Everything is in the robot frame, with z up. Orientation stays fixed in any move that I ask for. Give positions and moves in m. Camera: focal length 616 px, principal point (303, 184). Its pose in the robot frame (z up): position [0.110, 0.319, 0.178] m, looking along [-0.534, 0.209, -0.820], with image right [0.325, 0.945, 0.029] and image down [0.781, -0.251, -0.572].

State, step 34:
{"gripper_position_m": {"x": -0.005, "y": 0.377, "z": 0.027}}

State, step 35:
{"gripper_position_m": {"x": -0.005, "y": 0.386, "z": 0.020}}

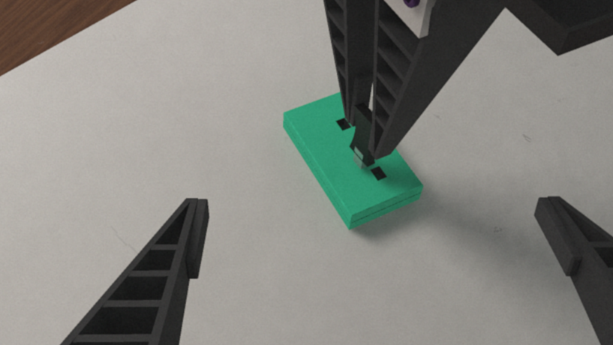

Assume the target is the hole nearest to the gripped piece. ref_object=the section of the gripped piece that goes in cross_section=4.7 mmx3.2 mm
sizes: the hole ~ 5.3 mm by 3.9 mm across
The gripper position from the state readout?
{"x": -0.005, "y": 0.386, "z": 0.020}
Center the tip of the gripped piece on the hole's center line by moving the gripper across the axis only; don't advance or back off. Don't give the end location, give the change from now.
{"x": 0.005, "y": 0.005, "z": 0.000}
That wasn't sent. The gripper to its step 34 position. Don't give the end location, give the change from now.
{"x": 0.000, "y": -0.009, "z": 0.007}
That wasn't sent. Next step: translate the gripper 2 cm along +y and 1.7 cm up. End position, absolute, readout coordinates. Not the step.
{"x": -0.005, "y": 0.406, "z": 0.037}
